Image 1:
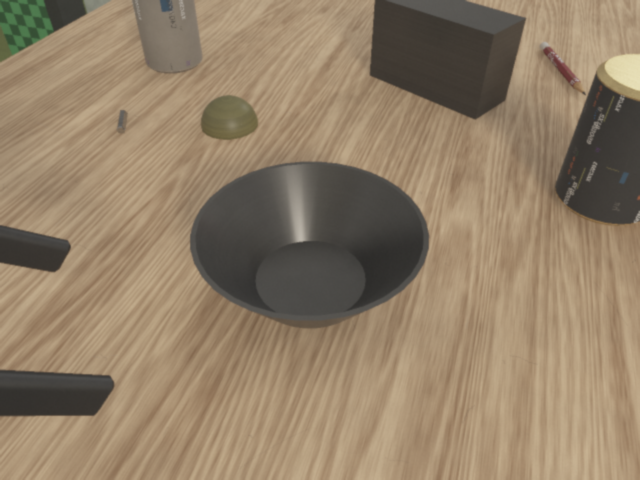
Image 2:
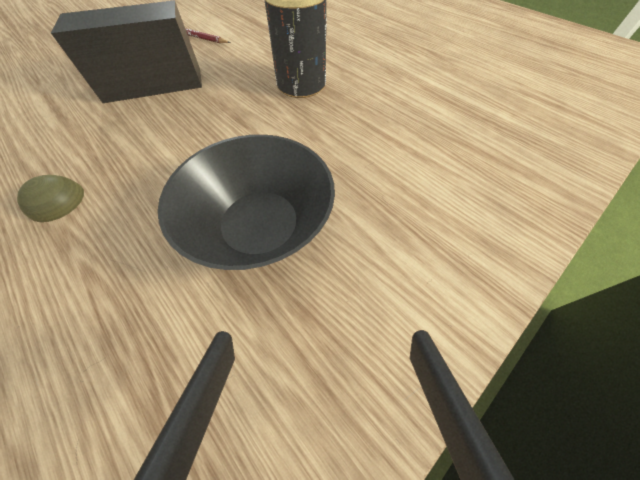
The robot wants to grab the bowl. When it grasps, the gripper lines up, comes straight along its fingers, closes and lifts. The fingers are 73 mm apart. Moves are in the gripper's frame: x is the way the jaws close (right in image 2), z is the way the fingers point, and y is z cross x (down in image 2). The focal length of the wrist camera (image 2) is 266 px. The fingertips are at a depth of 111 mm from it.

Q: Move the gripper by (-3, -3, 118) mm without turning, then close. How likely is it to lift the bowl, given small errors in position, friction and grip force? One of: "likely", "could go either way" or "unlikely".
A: unlikely

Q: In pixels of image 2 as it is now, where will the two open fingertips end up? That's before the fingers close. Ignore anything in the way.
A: (273, 243) and (361, 242)

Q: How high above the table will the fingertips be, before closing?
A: 34 mm
